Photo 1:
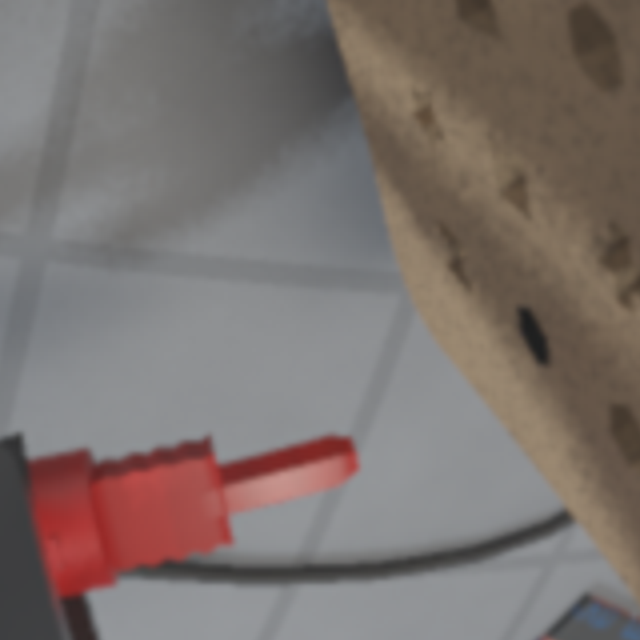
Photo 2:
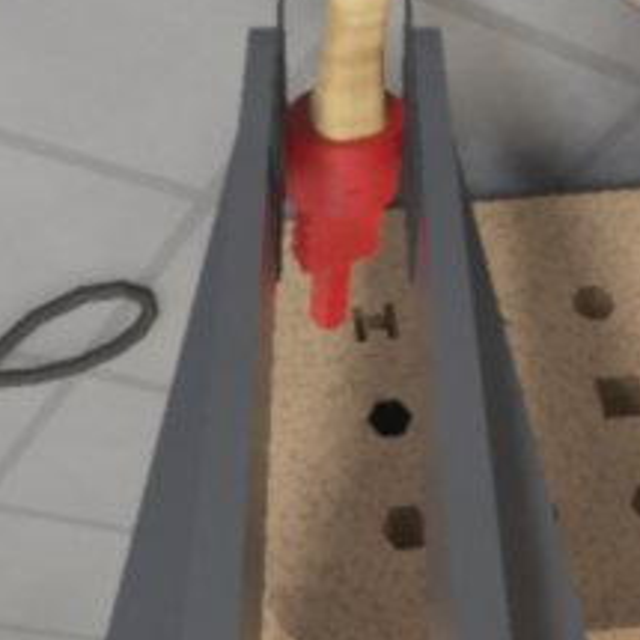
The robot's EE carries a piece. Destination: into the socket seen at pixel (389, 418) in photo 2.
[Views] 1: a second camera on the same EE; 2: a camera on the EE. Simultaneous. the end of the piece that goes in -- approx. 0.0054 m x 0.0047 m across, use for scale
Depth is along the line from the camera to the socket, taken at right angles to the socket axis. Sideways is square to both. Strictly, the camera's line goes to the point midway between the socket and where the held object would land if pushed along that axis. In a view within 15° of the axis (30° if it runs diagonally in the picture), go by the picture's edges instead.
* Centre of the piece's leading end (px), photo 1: (354, 454)
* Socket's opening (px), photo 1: (533, 336)
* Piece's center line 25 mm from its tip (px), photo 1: (86, 520)
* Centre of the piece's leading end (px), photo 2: (327, 320)
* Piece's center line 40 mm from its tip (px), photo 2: (351, 70)
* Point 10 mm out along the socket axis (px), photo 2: (391, 376)
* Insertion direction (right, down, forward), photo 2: [0.01, 0.73, 0.68]
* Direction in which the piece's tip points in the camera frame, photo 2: [-0.06, 0.81, 0.59]
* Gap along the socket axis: 17 mm
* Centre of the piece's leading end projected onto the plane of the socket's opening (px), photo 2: (328, 393)
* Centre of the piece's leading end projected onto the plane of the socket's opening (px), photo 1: (517, 376)

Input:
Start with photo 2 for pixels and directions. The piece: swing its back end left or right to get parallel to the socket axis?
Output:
Left

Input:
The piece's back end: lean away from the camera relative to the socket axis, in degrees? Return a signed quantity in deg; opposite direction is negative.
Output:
6.8

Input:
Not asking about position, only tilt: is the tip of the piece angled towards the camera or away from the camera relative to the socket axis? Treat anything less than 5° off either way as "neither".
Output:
Towards

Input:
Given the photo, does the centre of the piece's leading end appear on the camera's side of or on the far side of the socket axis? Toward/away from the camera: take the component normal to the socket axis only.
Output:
Far side

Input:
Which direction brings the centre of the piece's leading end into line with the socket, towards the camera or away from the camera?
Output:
Towards
